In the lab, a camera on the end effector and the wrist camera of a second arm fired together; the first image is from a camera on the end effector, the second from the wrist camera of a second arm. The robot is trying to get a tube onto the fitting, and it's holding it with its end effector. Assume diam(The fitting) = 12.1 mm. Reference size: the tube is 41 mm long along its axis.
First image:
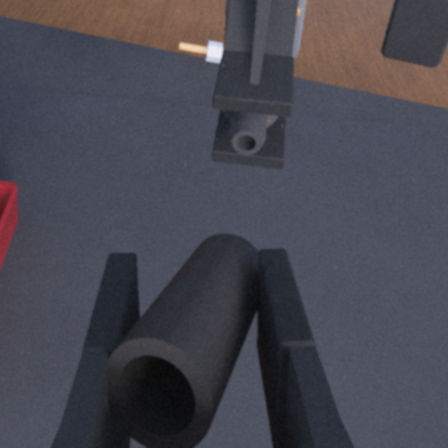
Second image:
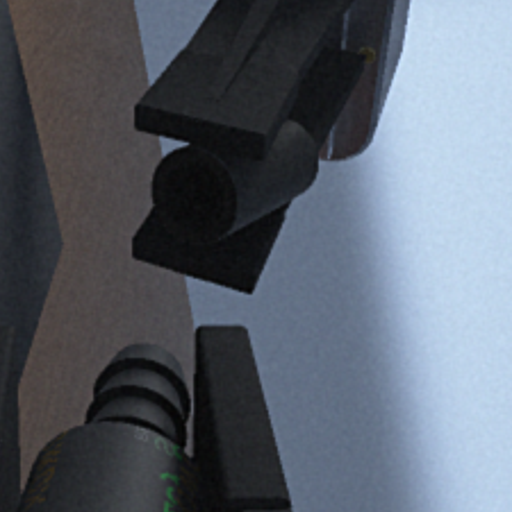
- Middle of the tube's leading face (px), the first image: [229, 270]
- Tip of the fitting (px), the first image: [246, 143]
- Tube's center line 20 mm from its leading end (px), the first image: [201, 318]
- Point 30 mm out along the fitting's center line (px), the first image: [238, 210]
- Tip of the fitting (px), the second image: [146, 375]
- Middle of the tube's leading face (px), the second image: [193, 195]
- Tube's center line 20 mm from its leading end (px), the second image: [239, 175]
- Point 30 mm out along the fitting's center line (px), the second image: [172, 254]
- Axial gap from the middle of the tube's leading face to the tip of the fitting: 51.1 mm
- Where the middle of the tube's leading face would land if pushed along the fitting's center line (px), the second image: [159, 377]
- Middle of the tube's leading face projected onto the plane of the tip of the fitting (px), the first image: [246, 139]
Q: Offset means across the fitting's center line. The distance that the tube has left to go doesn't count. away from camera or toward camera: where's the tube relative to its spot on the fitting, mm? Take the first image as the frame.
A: toward camera, 1.6 mm
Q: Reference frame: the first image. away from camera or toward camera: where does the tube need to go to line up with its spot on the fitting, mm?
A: away from camera, 1.6 mm
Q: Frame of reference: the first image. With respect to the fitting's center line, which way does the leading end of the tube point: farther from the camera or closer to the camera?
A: Farther
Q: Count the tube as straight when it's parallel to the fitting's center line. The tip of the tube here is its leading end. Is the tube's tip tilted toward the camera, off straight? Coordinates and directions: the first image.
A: No.
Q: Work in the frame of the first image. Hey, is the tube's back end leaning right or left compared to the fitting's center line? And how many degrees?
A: 12 degrees left
